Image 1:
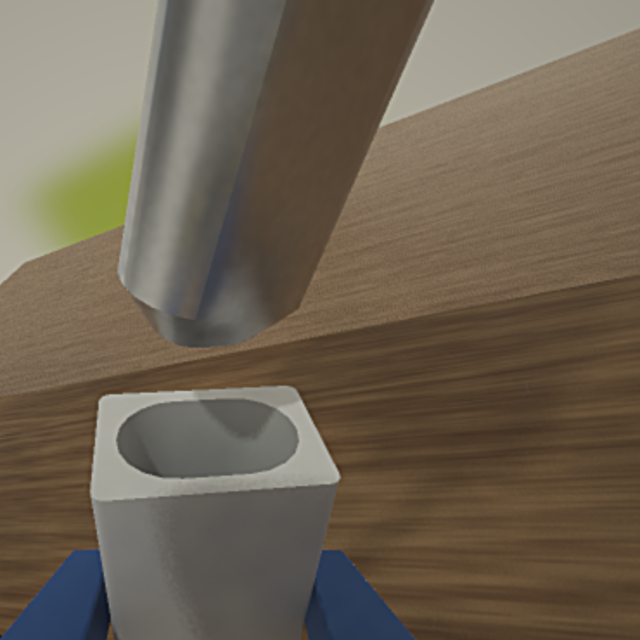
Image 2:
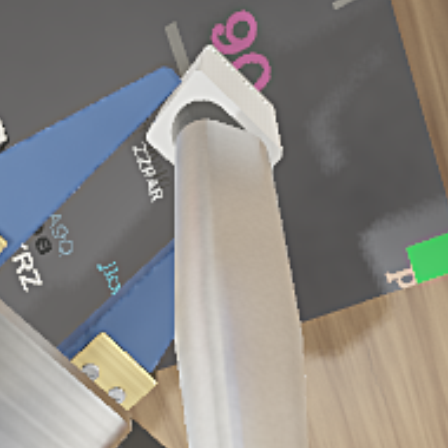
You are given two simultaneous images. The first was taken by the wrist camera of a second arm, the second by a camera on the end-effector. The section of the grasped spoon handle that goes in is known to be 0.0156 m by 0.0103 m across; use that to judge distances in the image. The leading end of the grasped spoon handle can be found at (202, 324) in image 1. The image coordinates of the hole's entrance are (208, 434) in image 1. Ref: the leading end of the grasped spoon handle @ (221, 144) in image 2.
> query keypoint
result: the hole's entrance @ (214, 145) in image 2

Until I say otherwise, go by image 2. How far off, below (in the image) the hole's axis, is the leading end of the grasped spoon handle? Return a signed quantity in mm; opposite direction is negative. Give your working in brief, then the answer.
Leading end at (221, 144), hole at (214, 145)
Gap along the axis ≈ 9.7 mm
Pushed straight in, it lands at (223, 132)
Its miss has a component of 13.6 px toward the top of the picture
Scale that way ≈ 5.97 px/mm
Offset = 13.6 / 5.97 = 2.3 mm
Final answer: -2.3
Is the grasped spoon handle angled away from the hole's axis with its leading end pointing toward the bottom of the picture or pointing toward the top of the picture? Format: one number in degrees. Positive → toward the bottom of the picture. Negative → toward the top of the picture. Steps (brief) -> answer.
Leading end at (221, 144)
50 mm back along its center line: (240, 351)
If it were straight, that would be at (206, 252)
The difference has a component of 105.3 px toward the bottom of the picture
At about 8.38 px/mm, that's 105.3 / 8.38 = 12.6 mm
Its back end leans asin(12.6 / 50) = 15° that way, so its leading end points toward the top of the picture
Final answer: -15
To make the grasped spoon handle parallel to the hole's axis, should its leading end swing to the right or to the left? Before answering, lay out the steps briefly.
Leading end at (221, 144)
50 mm back along its center line: (240, 351)
If it were straight, that would be at (206, 252)
The difference has a component of 30.0 px to the right
At about 9.07 px/mm, that's 30.0 / 9.07 = 3.3 mm
Its back end leans asin(3.3 / 50) = 4° that way, so its leading end points to the left
Final answer: right
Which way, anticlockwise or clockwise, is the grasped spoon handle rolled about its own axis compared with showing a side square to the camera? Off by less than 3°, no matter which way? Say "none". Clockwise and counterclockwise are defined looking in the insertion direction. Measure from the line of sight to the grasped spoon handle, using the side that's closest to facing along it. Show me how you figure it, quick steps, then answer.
Across its leading end, its midline runs from (194, 135) to (247, 152)
Square to the camera, that would run from (193, 146) to (249, 141)
So it's rolled about 24° clockwise
Final answer: clockwise
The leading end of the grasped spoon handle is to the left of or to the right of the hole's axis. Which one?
right
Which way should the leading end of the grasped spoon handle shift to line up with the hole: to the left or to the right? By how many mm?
1.5 mm left
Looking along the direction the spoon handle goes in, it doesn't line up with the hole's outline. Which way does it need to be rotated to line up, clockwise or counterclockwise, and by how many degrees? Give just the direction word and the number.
clockwise 22
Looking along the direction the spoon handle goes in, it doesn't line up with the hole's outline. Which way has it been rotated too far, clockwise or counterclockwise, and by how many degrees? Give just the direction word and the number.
counterclockwise 22
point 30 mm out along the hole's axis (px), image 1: (220, 10)
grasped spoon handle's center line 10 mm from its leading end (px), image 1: (236, 207)
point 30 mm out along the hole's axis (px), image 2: (206, 193)
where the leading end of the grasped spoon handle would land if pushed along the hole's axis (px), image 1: (200, 417)
